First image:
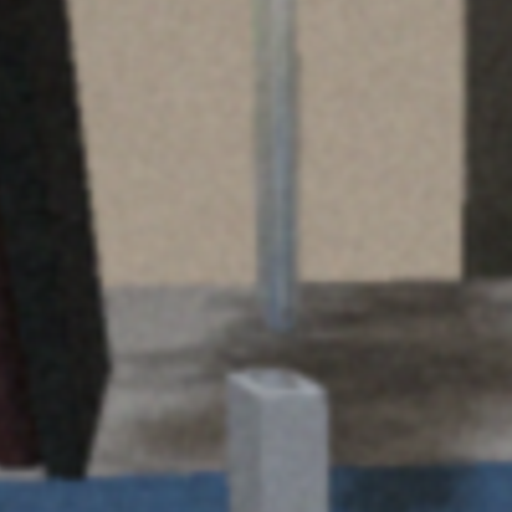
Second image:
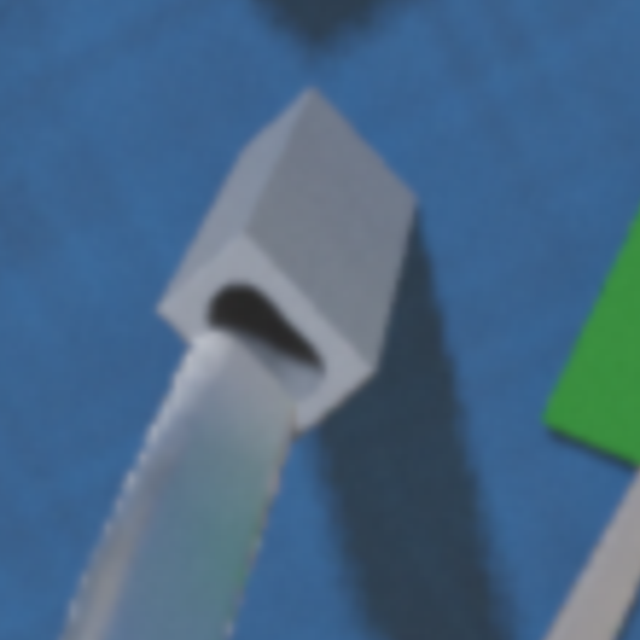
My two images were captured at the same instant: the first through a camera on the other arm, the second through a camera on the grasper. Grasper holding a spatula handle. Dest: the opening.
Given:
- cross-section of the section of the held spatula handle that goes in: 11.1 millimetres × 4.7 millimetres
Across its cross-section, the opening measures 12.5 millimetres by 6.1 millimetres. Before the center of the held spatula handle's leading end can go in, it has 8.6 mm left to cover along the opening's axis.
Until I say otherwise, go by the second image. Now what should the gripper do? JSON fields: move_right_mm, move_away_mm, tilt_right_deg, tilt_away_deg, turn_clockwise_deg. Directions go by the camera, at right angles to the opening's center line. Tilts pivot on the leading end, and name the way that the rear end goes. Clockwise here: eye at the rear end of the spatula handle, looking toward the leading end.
{"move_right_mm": 0.3, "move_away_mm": -0.5, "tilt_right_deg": 0, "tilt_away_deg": 0, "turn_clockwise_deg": 0}
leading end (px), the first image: (278, 326)
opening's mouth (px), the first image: (275, 381)
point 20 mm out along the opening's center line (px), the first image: (273, 251)
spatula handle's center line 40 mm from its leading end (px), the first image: (275, 59)
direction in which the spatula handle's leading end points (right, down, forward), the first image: [0.01, 0.97, 0.23]
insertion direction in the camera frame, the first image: [0.01, 0.97, 0.23]
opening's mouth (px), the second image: (264, 342)
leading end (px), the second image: (248, 374)
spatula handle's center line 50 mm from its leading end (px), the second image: (165, 587)
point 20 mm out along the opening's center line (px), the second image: (238, 411)
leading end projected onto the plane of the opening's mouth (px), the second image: (259, 346)
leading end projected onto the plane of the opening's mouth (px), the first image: (279, 380)
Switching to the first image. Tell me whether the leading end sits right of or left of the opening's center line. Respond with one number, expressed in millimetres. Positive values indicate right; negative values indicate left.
0.6
